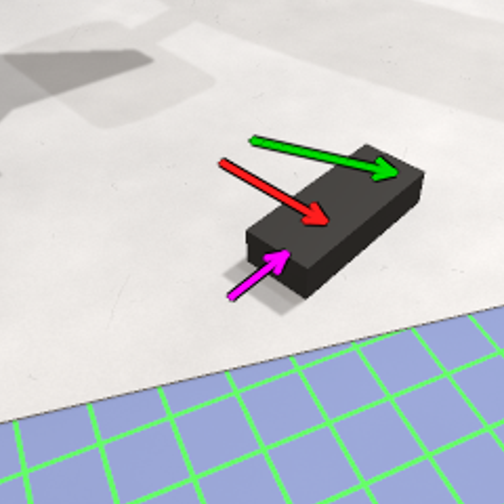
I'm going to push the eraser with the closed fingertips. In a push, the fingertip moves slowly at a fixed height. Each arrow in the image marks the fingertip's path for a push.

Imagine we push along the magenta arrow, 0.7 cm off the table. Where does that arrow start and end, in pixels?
From [231, 296] to [285, 254]

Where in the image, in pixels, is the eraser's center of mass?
[338, 215]

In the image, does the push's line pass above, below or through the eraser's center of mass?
Through it

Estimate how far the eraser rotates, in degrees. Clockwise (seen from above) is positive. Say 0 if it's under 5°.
0
